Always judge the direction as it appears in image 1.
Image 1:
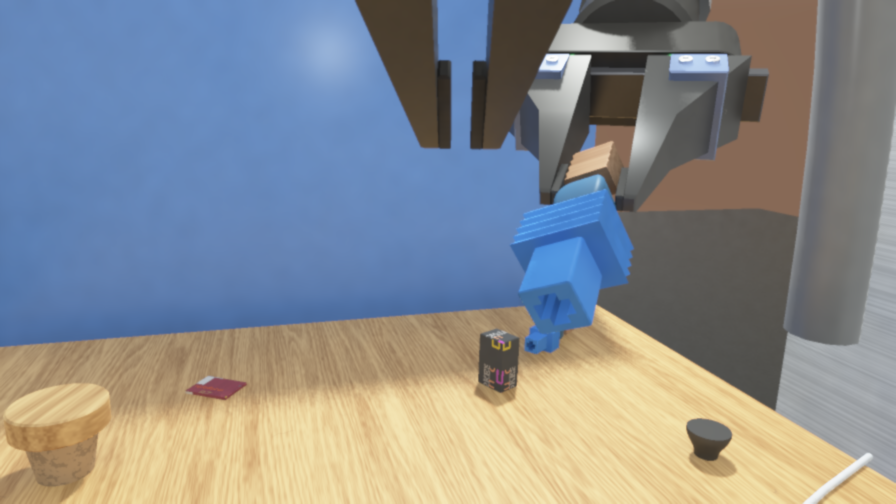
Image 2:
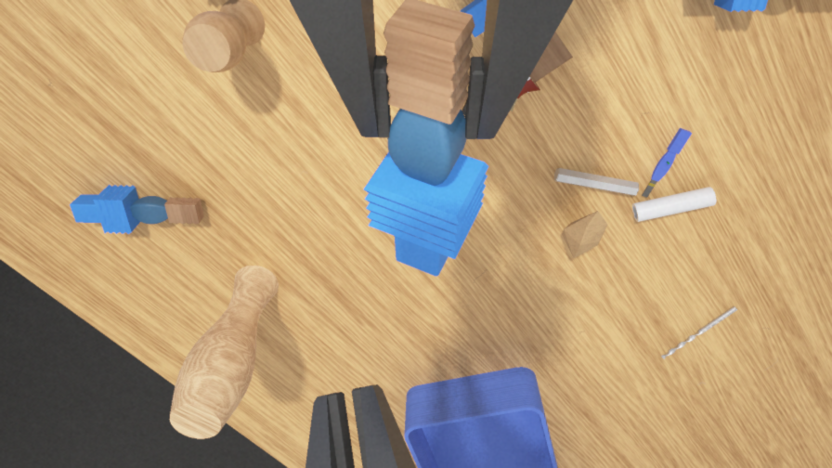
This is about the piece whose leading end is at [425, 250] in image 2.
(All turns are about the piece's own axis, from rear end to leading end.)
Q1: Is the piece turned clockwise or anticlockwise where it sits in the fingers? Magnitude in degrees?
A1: anticlockwise, 24°
